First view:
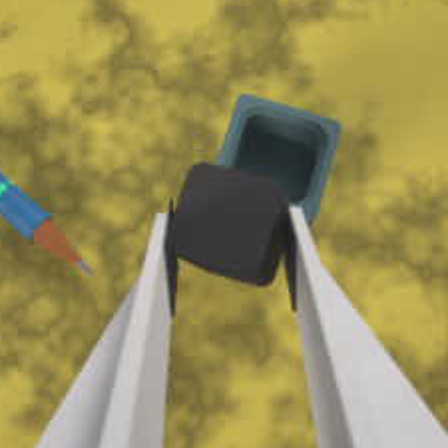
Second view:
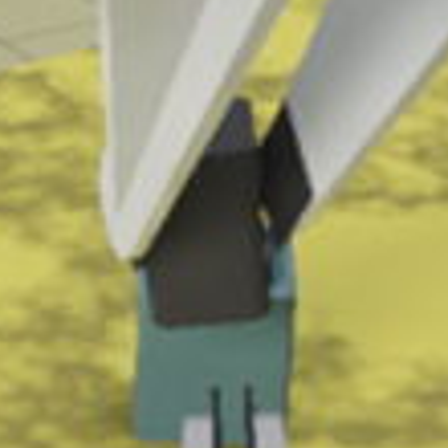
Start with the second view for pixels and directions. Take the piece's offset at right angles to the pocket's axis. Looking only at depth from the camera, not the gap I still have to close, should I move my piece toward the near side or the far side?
Toward the far side.

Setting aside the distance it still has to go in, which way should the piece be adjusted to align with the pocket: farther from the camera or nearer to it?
Farther

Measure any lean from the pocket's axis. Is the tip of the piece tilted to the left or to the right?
The tip is tilted to the right.

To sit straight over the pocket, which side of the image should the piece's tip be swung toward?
Left

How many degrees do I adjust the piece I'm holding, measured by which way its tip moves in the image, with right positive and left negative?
-8°

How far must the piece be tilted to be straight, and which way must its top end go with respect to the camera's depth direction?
3 degrees, top end away from the camera

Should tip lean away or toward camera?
toward

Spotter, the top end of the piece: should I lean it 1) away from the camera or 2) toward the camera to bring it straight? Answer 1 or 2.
1

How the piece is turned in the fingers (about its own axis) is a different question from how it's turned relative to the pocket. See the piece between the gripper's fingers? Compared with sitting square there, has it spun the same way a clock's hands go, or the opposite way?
It has spun the same way as a clock's hands, by 20°.

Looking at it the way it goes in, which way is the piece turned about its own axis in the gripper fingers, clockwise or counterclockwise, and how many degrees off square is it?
20° clockwise

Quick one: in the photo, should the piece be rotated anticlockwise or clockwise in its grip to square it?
It should be rotated anticlockwise in its grip.
